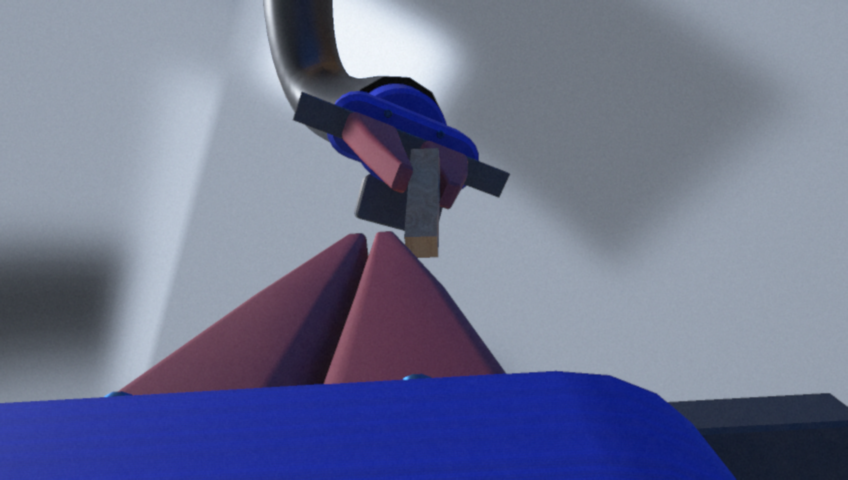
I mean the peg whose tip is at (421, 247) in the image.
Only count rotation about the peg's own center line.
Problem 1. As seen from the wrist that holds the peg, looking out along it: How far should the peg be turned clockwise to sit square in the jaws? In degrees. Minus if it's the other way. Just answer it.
-27.2

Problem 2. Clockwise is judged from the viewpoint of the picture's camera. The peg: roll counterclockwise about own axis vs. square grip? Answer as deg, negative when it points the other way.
27.2

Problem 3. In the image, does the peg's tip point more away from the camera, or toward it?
toward

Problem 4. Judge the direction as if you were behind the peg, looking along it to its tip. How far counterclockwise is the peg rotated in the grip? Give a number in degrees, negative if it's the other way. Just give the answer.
-27.2

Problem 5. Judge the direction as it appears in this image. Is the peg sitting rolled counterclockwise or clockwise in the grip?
counterclockwise
